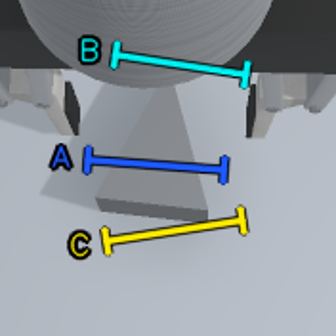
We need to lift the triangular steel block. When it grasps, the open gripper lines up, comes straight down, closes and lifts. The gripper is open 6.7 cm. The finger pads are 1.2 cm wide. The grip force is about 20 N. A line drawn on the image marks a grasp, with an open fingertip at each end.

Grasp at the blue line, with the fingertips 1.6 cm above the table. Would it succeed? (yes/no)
yes
